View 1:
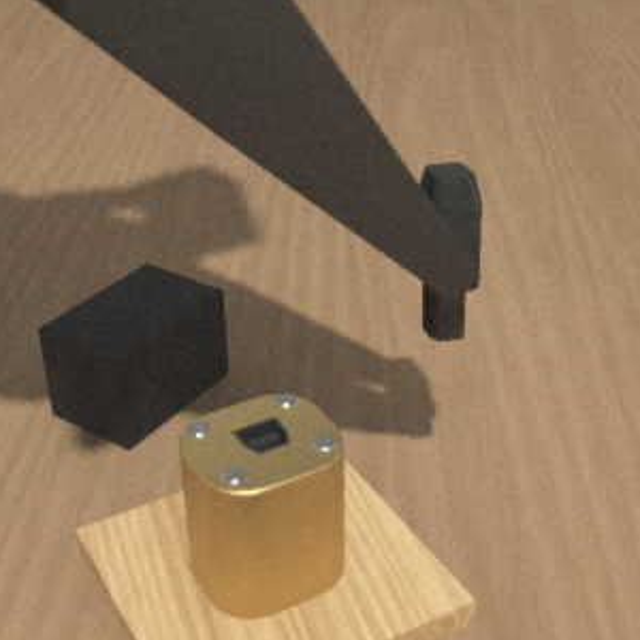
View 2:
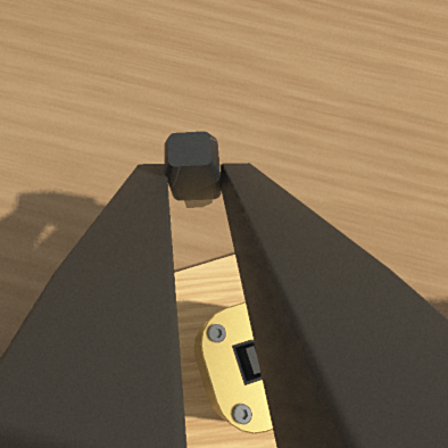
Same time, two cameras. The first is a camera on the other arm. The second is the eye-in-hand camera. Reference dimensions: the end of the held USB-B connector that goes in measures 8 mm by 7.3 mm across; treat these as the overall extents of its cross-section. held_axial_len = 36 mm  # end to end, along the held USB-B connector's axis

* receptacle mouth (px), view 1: (263, 436)
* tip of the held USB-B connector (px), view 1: (445, 333)
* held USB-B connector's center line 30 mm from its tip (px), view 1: (448, 199)
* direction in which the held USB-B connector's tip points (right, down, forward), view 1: [0.03, 0.90, 0.42]
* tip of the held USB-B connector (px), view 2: (199, 193)
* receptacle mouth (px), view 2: (254, 359)
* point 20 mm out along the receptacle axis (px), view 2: (267, 358)
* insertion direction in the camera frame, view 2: [0.01, 0.42, 0.91]
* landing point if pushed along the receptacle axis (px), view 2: (197, 202)
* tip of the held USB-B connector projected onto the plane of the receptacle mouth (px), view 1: (443, 369)
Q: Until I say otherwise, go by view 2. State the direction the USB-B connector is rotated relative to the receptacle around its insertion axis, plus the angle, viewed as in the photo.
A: clockwise, 15.8°
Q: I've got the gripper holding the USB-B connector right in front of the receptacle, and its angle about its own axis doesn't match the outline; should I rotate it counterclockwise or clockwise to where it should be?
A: Rotate it 15.8° counterclockwise.
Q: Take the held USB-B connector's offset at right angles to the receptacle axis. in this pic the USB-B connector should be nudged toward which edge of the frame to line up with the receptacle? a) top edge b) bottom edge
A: b
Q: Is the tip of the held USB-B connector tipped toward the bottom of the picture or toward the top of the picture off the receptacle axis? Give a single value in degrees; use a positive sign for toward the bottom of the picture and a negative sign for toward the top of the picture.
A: 0.6
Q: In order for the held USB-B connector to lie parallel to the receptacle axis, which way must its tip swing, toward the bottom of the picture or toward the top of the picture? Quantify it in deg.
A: up, 0.6°
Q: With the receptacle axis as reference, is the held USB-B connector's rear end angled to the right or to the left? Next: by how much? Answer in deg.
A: left, 6.9°
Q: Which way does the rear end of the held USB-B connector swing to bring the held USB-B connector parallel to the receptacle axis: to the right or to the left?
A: right
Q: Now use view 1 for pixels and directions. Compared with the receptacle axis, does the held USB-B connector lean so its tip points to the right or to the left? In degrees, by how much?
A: right, 1.2°
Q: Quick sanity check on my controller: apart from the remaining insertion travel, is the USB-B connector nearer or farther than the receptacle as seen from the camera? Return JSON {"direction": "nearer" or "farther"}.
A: {"direction": "farther"}
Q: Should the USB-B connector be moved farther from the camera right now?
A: No
